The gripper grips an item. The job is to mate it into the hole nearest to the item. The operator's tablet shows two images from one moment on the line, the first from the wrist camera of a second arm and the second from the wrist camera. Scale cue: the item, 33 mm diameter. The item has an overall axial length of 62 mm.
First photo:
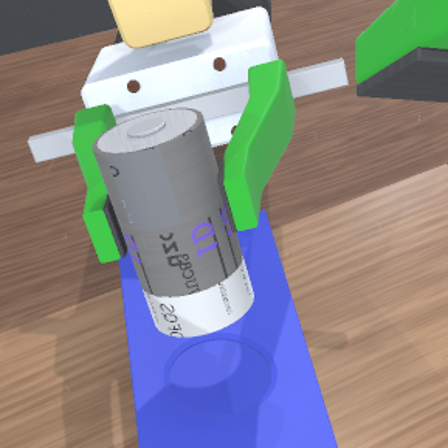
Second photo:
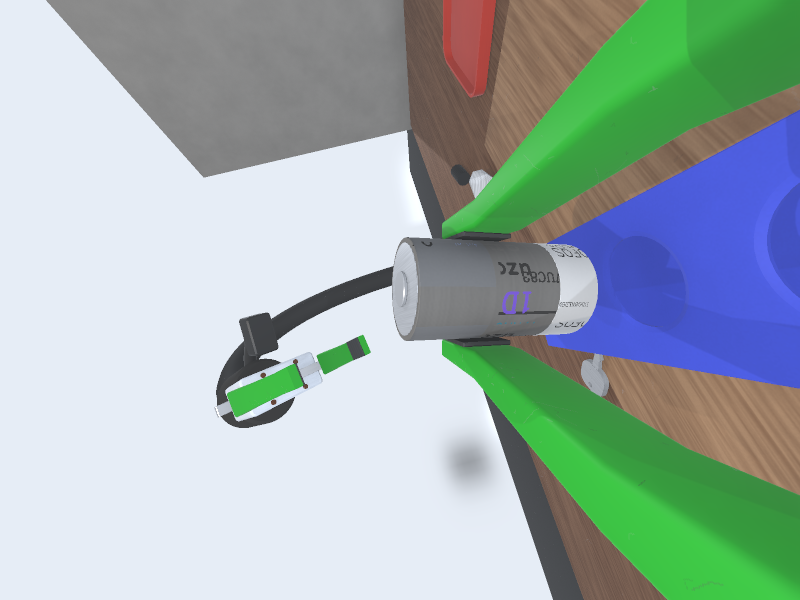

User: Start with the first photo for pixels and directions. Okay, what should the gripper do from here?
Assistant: Tilt the item's back end 14° right and 14° towards the camera, pivoting on its tip. Move the item 0.48 cm right. Then guide it straight in.
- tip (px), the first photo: x=204, y=308
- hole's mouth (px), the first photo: x=220, y=373
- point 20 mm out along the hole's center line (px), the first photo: x=219, y=332
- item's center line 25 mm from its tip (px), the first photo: x=182, y=240
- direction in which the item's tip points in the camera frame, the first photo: [0.24, 0.83, 0.50]
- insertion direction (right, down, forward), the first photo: [-0.01, 0.72, 0.70]
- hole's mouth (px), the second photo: x=638, y=282
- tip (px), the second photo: x=560, y=289
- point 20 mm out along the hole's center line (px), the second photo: x=588, y=294
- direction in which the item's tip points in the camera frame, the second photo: [0.96, 0.00, 0.27]
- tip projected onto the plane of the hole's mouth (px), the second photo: x=637, y=269
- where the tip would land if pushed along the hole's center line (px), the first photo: x=206, y=372

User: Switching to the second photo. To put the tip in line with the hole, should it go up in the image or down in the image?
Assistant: down

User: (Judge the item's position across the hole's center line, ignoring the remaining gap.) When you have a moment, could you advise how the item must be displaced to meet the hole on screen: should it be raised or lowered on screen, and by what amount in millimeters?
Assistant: Lowered, 4.6 mm
